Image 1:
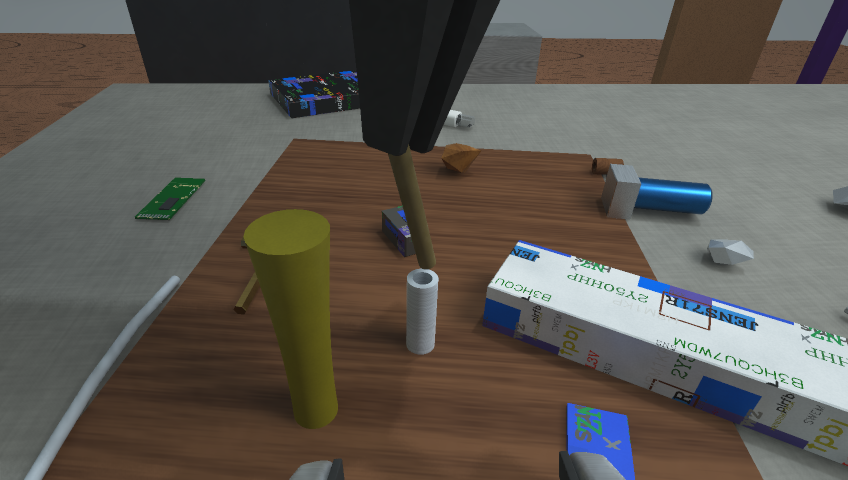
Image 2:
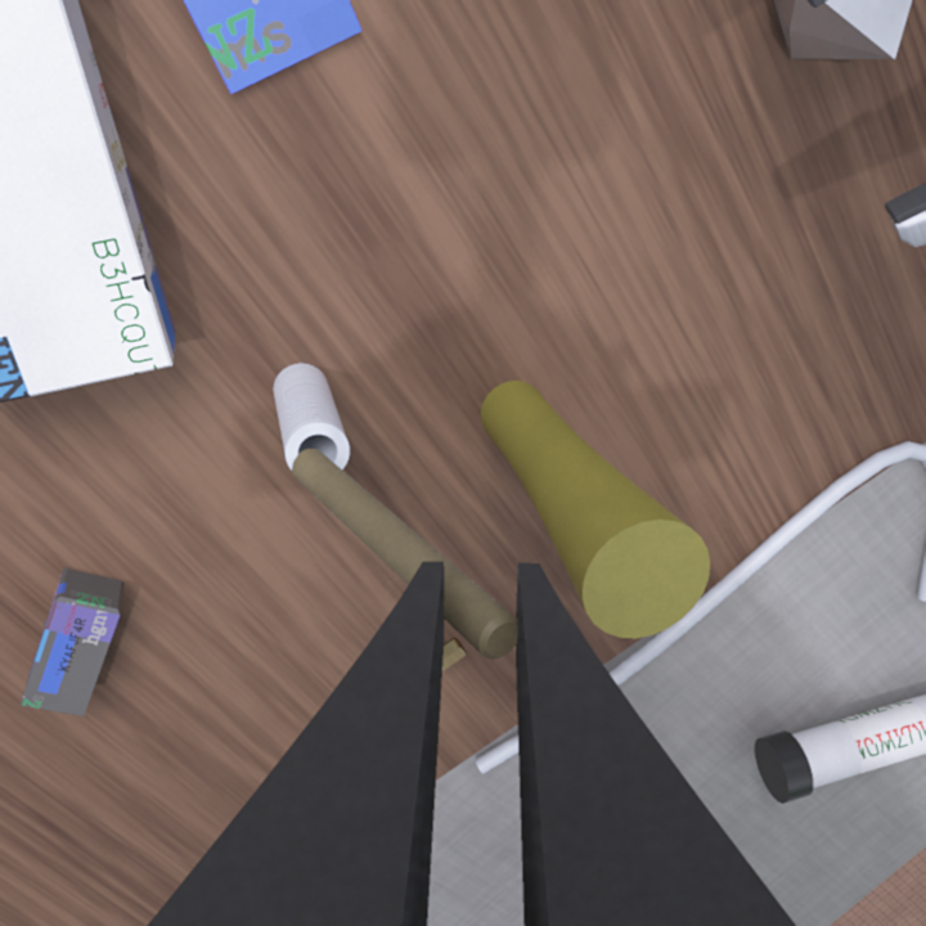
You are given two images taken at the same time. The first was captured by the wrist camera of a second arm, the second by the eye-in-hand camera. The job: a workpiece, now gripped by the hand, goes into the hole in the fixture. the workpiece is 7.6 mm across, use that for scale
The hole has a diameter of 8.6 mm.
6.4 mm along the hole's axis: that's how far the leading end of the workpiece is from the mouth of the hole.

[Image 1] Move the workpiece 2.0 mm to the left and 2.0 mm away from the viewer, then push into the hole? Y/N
No. That move goes the wrong way. Tilt the workpiece's tail end 11° to the right and 15° away from the viewer, pivoting on its tip. Shift the workpiece 2.0 mm to the left and 2.0 mm toward the viewer. Then slide it straight in.
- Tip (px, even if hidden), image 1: (427, 263)
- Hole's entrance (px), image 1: (422, 278)
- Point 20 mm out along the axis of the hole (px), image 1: (423, 240)
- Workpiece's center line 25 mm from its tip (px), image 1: (417, 224)
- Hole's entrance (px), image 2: (317, 452)
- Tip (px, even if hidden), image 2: (307, 464)
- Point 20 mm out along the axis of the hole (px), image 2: (328, 492)
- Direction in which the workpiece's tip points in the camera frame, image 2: [-0.53, -0.36, 0.77]
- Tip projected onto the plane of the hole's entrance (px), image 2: (304, 451)
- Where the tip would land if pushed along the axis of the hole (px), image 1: (427, 275)
